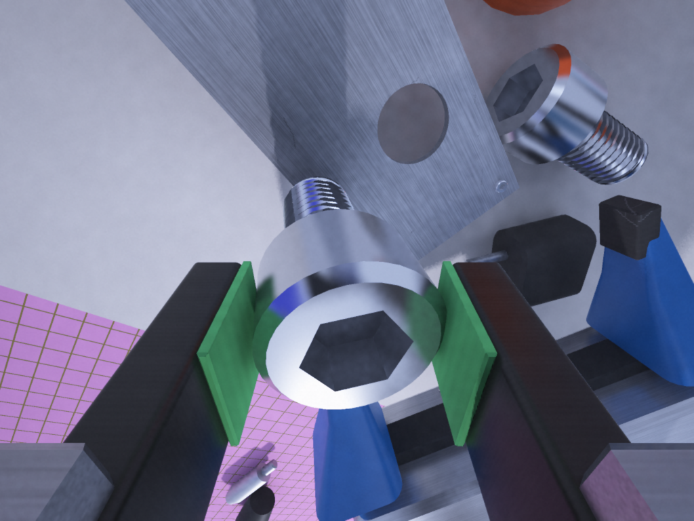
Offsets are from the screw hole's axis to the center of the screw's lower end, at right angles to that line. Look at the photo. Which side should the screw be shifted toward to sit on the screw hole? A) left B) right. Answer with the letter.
B

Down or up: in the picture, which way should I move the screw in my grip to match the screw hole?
up

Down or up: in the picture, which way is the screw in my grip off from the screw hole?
down

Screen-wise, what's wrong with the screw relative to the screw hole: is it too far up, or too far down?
It's too far down on the screen.
